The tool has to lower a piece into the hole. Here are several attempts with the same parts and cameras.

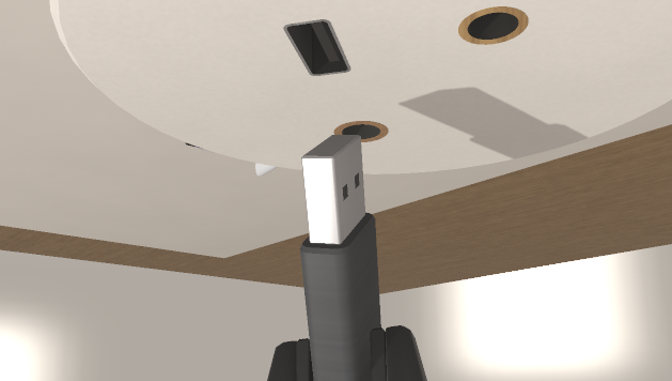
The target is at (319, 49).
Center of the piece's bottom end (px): (332, 144)
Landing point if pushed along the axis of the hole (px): (331, 72)
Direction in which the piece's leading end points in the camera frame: [-0.07, -0.92, -0.39]

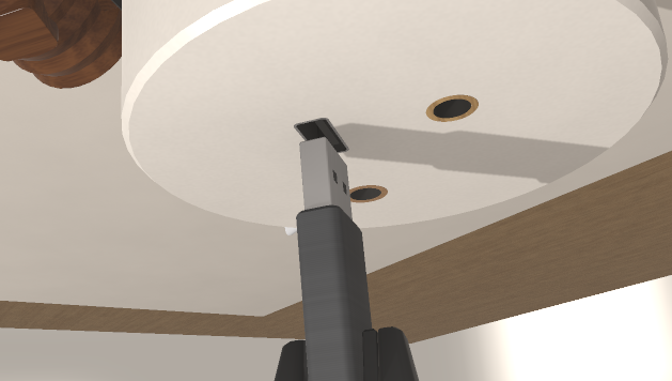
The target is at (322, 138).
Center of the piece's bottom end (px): (324, 153)
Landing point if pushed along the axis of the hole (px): (322, 138)
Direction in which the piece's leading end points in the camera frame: [-0.09, -0.95, 0.29]

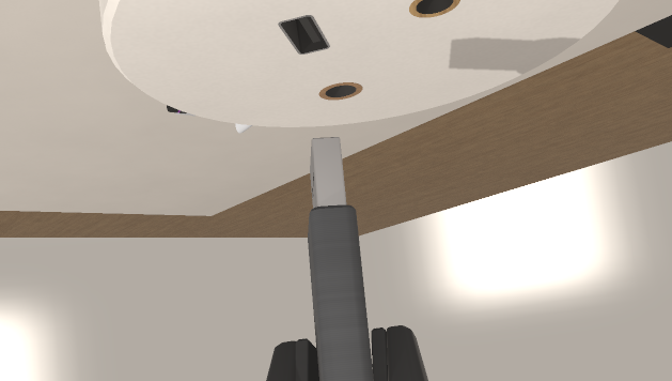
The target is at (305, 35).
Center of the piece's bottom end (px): (324, 153)
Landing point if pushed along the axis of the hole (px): (307, 39)
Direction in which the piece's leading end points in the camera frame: [-0.09, -0.95, 0.29]

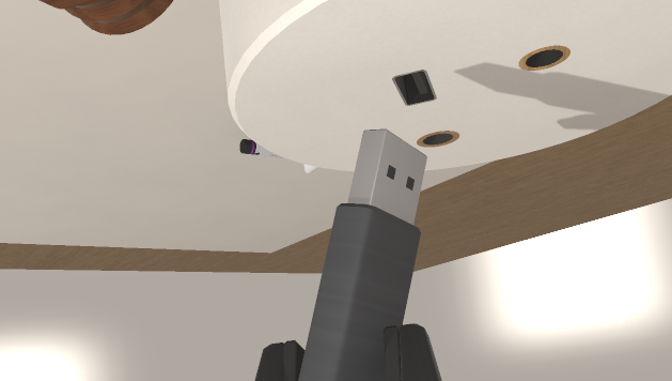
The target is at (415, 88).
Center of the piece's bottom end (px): (396, 143)
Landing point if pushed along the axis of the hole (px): (386, 68)
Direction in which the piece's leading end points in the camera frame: [0.21, -0.97, 0.12]

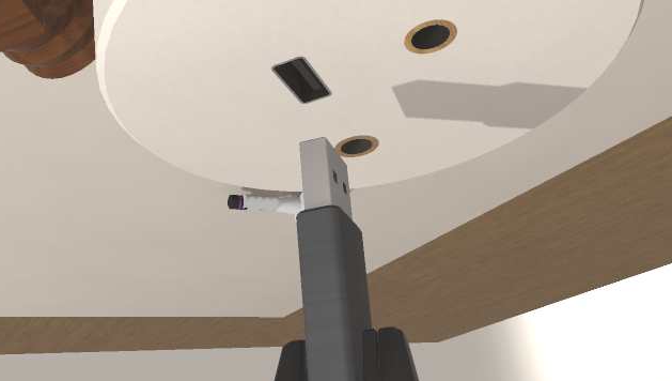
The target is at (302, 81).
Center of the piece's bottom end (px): (324, 153)
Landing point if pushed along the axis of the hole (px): (314, 94)
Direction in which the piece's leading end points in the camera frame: [-0.09, -0.95, 0.29]

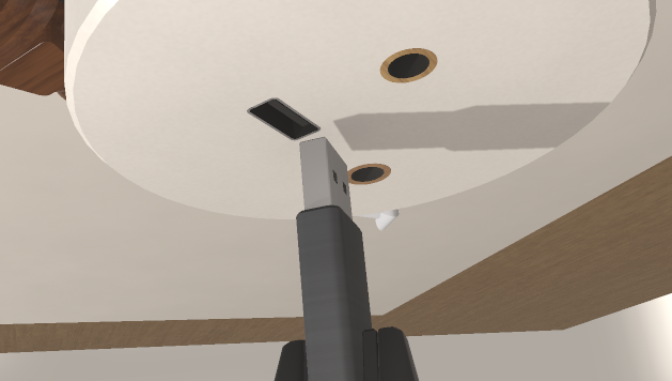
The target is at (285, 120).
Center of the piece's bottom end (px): (324, 153)
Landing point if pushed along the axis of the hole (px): (321, 134)
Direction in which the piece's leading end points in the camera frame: [-0.09, -0.95, 0.29]

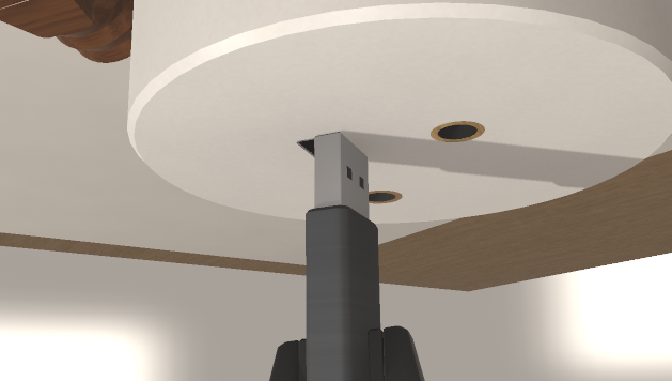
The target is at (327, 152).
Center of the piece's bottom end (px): (342, 146)
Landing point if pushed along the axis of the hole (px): (342, 145)
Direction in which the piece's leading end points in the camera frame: [-0.02, -0.98, 0.21]

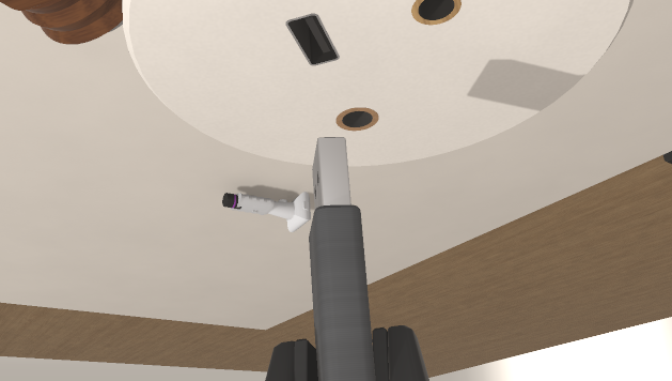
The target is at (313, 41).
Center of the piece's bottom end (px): (328, 153)
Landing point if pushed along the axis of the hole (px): (319, 45)
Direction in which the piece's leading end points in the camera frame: [-0.07, -0.95, 0.29]
